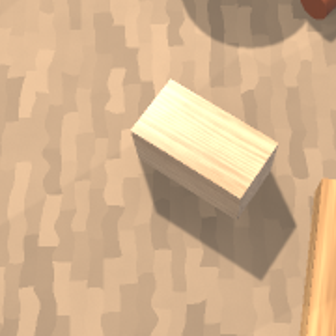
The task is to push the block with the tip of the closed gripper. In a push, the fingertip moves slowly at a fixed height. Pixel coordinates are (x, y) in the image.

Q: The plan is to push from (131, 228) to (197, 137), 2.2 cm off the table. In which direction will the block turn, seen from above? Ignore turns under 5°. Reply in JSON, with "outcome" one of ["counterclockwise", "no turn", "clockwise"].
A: {"outcome": "clockwise"}

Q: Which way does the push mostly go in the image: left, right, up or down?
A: up
